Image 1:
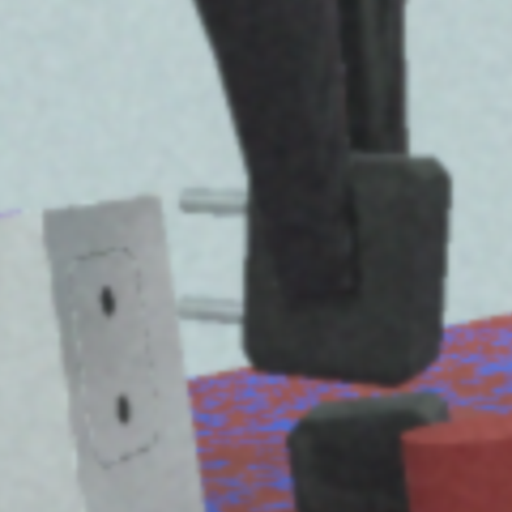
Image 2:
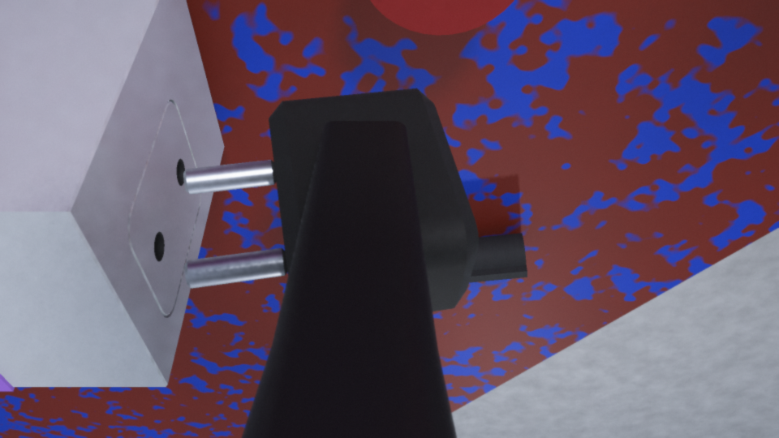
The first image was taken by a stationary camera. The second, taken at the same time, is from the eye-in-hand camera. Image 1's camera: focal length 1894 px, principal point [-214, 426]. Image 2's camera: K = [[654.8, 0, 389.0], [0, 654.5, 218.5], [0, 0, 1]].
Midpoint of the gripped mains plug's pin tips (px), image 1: [181, 253]
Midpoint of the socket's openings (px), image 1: [115, 355]
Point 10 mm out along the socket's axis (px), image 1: [169, 349]
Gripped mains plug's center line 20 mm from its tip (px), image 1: [290, 262]
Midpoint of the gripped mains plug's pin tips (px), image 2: [186, 225]
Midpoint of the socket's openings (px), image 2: [170, 207]
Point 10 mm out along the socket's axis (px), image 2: [222, 207]
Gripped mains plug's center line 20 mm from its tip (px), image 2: [309, 210]
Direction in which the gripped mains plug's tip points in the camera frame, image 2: [-0.98, 0.13, -0.16]
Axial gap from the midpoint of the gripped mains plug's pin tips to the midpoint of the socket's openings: 9.2 mm
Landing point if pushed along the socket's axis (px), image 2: [129, 225]
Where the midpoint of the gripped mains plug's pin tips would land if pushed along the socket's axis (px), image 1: [133, 260]
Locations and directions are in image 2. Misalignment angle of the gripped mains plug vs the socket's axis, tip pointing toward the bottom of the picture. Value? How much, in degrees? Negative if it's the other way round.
7
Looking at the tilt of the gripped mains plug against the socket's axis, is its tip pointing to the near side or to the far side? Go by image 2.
Near side
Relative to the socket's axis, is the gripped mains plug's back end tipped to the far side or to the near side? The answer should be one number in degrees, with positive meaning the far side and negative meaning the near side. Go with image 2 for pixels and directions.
9
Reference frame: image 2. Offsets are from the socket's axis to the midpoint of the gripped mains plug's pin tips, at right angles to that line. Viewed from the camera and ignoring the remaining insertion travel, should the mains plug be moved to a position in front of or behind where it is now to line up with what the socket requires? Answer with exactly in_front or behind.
behind
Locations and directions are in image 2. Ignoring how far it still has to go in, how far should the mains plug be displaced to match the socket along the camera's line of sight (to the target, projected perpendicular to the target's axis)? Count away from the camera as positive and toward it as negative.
+20.0 mm
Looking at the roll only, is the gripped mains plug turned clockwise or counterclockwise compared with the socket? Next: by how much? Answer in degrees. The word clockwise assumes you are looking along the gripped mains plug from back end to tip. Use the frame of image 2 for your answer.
3° counterclockwise
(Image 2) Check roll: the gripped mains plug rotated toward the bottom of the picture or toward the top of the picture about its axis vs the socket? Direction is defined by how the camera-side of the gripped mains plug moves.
Down
